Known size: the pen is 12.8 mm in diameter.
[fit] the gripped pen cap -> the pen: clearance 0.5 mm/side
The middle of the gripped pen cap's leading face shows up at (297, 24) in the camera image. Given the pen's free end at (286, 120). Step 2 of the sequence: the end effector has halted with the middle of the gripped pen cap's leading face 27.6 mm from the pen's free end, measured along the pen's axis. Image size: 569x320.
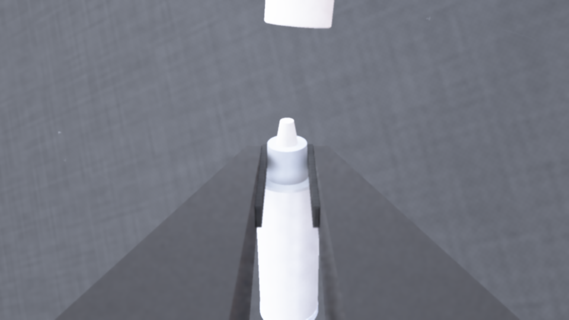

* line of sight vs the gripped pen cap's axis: 86°
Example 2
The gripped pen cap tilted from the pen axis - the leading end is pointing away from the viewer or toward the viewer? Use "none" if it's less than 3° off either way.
toward
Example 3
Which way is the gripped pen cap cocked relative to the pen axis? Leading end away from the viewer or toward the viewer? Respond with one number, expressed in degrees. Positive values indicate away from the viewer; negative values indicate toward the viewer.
-9
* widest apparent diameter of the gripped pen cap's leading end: 67 px
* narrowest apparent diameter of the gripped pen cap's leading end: 4 px
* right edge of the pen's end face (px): (293, 120)
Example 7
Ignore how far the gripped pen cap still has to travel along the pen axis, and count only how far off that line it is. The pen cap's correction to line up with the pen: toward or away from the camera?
Away
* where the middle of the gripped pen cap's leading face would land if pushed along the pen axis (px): (297, 124)
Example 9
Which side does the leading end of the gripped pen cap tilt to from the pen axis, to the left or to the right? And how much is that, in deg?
left, 5°
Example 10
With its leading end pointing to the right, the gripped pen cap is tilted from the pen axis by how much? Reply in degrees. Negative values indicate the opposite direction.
-5
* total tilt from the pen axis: 10°
